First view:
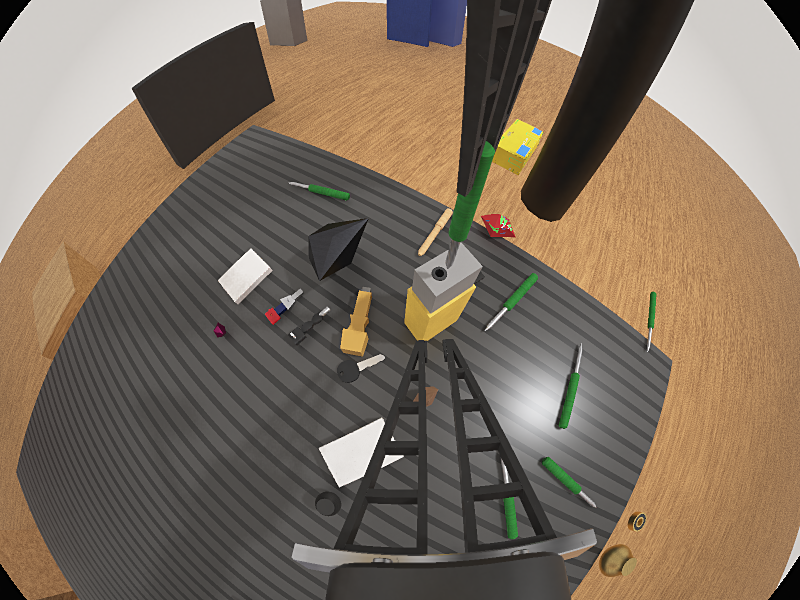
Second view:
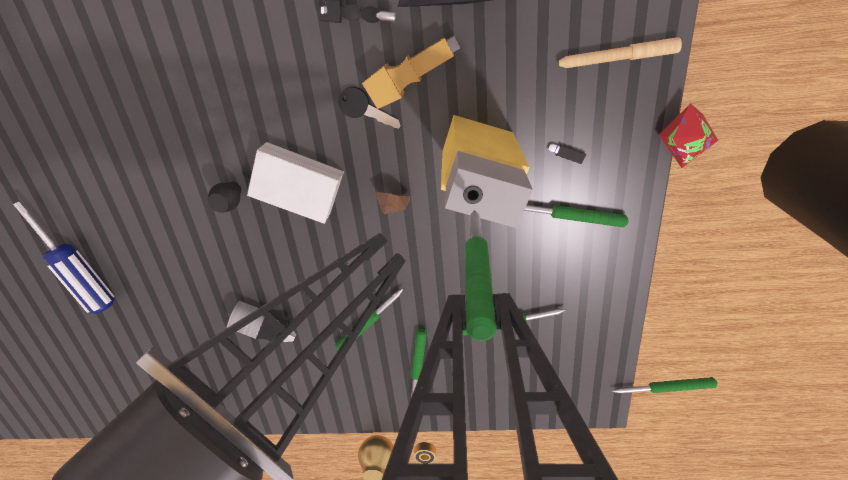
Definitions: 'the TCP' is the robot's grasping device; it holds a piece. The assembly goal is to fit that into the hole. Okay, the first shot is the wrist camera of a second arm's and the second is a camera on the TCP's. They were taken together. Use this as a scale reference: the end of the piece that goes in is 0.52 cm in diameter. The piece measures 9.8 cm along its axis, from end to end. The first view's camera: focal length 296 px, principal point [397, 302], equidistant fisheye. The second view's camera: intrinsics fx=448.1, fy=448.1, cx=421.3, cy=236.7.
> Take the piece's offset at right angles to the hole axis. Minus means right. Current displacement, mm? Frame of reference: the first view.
-4.1 mm
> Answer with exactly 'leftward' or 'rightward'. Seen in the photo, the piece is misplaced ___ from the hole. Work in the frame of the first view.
rightward
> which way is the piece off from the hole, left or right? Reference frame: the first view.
right
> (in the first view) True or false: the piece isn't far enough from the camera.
True
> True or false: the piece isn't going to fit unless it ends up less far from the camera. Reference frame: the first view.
False
